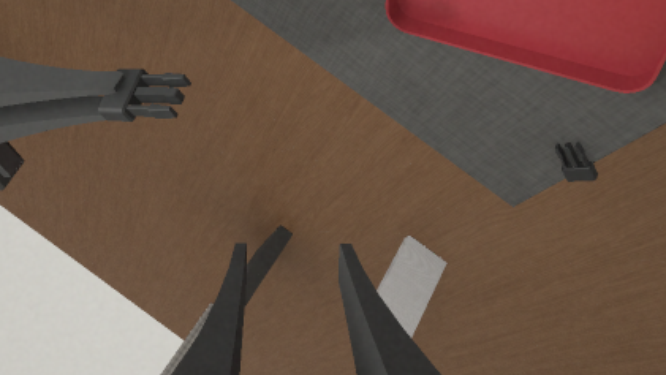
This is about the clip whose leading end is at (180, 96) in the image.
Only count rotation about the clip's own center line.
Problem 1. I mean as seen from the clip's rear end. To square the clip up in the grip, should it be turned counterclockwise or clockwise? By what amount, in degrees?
12° counterclockwise

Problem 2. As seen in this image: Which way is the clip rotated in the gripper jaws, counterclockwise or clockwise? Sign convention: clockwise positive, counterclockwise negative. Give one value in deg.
-12
